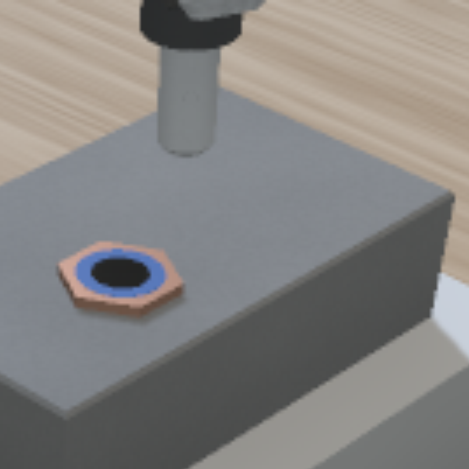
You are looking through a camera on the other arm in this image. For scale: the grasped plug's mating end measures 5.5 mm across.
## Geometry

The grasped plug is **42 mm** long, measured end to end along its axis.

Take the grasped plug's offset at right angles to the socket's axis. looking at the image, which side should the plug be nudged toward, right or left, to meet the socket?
left
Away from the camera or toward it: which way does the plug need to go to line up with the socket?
away
